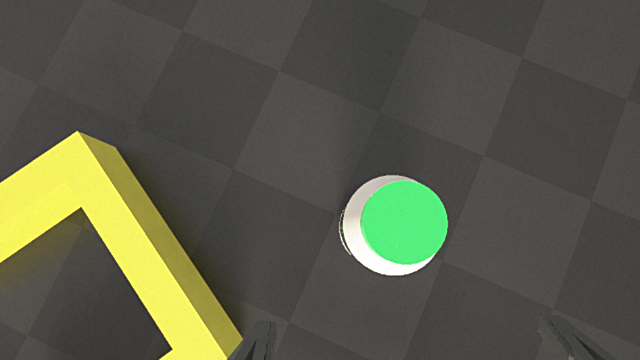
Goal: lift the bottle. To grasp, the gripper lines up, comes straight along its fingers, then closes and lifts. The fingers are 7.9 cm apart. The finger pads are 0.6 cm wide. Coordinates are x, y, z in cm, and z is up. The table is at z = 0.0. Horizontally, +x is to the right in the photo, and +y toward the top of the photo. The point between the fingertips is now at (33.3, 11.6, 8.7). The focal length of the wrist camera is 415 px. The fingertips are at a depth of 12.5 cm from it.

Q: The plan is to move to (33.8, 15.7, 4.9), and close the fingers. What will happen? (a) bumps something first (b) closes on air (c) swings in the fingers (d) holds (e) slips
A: d

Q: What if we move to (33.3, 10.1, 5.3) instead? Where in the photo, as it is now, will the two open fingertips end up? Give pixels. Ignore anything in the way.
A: (286, 348) and (495, 344)

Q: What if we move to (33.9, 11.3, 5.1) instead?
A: (301, 313) and (505, 309)

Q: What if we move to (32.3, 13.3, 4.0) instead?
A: (265, 261) and (454, 257)

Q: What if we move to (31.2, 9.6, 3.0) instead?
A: (242, 345) and (424, 342)

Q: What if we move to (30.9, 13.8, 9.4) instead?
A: (194, 252) and (462, 247)
